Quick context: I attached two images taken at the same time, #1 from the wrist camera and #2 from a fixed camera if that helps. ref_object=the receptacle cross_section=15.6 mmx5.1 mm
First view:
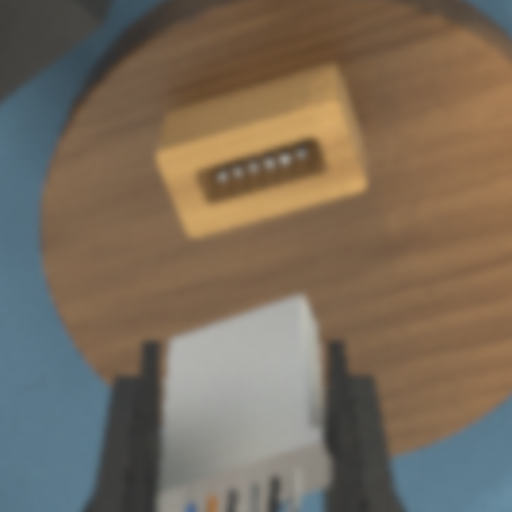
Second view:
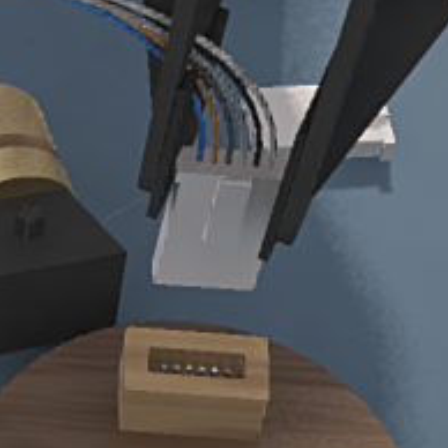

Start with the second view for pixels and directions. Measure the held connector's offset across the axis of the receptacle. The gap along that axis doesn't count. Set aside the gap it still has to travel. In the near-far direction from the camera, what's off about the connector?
It's too near the camera.
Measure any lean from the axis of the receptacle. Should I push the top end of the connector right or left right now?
Left
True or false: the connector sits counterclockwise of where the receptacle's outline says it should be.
True.
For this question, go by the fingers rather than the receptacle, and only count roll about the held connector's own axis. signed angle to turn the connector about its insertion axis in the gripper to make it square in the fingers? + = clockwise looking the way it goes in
+22°
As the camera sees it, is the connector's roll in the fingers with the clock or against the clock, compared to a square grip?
against the clock
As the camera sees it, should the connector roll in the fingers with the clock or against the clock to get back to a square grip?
with the clock
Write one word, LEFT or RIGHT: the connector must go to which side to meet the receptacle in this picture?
RIGHT
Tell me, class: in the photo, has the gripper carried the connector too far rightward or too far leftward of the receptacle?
It has carried it too far leftward.
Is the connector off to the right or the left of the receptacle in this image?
The left
